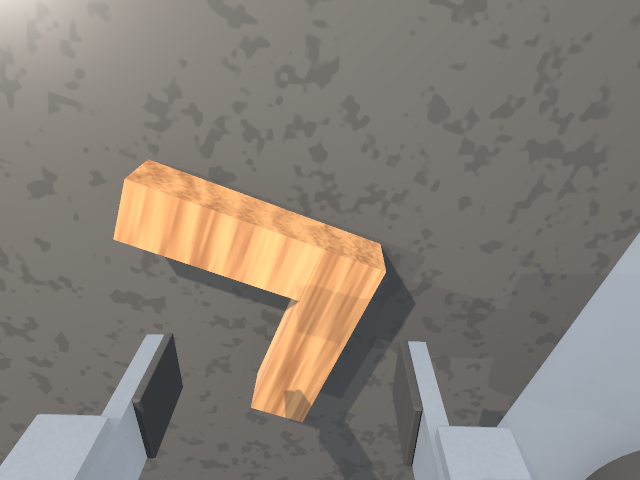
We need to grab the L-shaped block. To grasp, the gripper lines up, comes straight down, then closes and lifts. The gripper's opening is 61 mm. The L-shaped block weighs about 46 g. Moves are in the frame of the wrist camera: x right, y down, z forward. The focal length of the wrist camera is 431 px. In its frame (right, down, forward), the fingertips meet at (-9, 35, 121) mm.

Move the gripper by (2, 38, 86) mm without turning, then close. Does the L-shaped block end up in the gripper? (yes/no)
yes

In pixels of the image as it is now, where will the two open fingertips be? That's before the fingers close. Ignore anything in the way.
(242, 389) and (368, 393)

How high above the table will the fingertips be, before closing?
3 mm
